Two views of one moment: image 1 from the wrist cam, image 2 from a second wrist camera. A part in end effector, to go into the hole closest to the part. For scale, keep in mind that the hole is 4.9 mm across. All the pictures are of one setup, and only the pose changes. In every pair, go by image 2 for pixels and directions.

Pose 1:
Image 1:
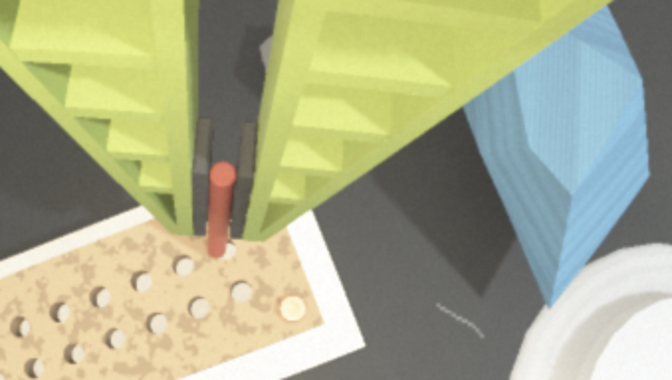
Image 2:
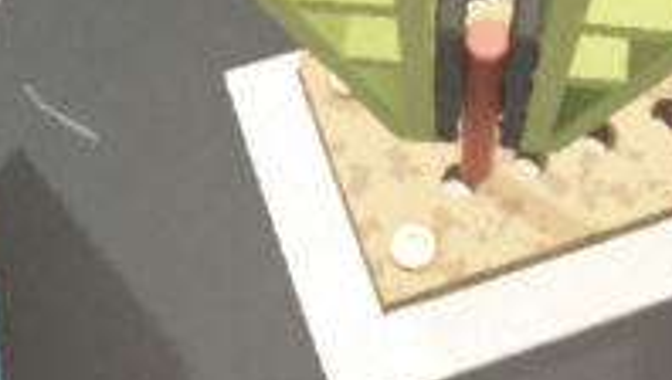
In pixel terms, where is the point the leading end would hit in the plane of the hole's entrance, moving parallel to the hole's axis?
(473, 176)
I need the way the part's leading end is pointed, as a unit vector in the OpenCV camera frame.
[-0.03, 0.27, 0.96]

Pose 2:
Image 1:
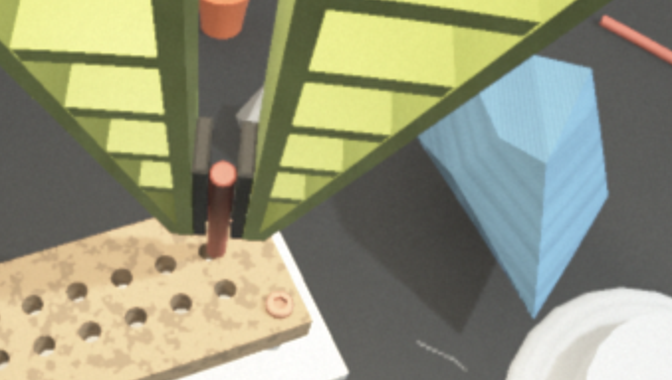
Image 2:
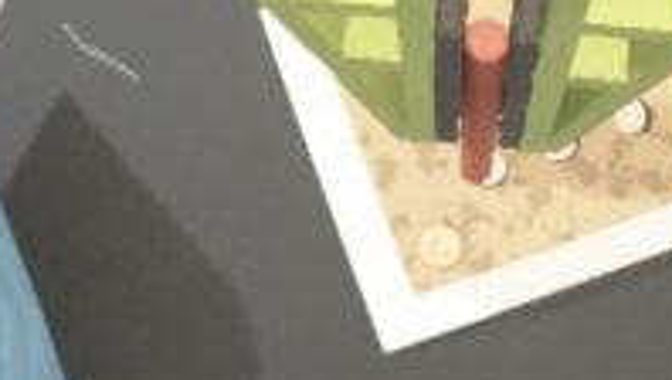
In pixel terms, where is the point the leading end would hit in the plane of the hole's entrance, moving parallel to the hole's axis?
(475, 168)
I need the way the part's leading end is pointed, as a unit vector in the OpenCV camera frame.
[-0.03, 0.27, 0.96]
